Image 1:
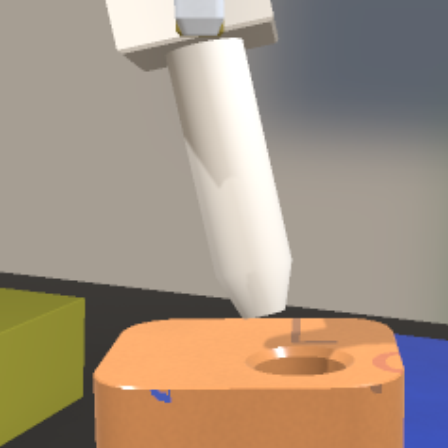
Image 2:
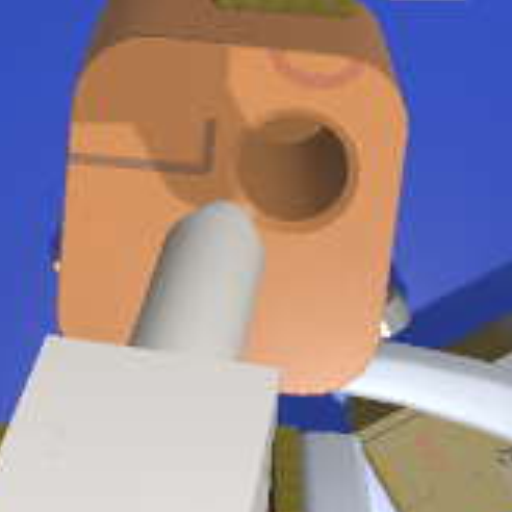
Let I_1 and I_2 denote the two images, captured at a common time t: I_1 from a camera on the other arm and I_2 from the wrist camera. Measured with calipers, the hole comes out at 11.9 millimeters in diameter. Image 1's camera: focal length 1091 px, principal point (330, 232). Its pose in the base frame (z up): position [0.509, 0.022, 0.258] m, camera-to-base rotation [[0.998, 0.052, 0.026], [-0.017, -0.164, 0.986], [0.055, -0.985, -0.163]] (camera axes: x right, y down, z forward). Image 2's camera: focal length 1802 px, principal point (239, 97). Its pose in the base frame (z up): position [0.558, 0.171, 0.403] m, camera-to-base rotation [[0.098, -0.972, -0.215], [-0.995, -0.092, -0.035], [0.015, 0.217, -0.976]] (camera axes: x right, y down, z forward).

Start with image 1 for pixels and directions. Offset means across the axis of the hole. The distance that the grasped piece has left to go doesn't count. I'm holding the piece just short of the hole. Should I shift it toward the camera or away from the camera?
I should shift it toward the camera.
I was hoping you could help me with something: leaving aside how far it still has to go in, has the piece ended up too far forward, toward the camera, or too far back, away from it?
back
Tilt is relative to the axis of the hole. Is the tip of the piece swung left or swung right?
It's swung right.
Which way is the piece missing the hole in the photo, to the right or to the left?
It's missing it to the left.
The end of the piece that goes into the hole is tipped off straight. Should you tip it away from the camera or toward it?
away
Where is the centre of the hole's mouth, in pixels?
(300, 360)
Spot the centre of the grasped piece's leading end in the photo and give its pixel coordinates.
(264, 313)
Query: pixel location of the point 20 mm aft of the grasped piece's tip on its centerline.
(231, 168)
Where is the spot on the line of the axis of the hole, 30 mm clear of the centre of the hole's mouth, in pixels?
(297, 127)
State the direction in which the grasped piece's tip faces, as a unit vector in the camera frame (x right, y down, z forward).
[0.22, 0.98, 0.03]
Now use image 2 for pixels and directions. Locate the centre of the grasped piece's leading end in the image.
(223, 223)
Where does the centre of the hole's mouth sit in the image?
(293, 172)
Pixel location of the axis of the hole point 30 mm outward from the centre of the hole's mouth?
(302, 276)
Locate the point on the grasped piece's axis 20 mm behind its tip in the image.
(190, 333)
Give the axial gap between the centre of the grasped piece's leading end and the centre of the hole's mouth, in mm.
4.6 mm
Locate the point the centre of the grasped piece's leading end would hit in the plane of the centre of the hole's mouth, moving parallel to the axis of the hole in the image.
(223, 208)
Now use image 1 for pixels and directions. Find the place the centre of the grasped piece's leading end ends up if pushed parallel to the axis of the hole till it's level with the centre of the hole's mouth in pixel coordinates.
(264, 346)
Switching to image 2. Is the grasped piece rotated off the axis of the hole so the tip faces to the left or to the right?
Right
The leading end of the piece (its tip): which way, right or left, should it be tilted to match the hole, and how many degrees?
Left, 8°
